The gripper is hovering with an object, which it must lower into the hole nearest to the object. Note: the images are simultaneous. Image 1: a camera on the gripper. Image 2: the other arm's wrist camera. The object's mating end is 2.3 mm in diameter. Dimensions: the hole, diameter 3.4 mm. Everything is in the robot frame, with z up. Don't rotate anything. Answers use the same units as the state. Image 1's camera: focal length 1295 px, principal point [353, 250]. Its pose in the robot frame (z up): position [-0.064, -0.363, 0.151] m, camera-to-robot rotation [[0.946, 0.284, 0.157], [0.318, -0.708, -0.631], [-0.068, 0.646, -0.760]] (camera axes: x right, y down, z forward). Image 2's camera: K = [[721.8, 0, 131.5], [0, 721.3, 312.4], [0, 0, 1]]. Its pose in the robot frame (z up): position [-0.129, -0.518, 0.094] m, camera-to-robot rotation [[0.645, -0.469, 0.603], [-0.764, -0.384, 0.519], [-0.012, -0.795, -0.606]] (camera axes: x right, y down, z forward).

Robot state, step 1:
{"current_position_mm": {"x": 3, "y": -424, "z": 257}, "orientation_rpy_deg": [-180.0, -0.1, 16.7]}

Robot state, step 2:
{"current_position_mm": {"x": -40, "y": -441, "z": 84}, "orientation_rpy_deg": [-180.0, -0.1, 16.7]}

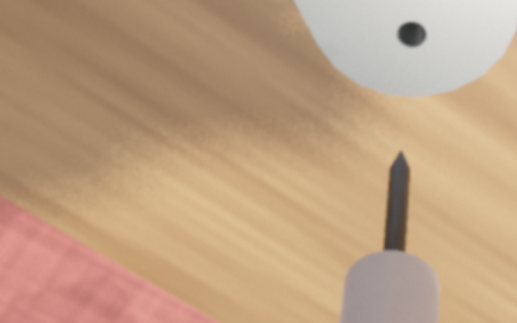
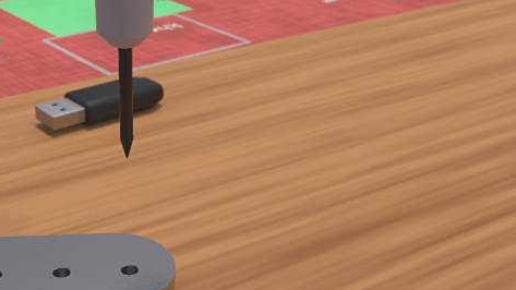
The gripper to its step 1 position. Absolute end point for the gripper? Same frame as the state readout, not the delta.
{"x": 3, "y": -424, "z": 257}

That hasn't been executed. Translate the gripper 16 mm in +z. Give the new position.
{"x": -40, "y": -441, "z": 100}
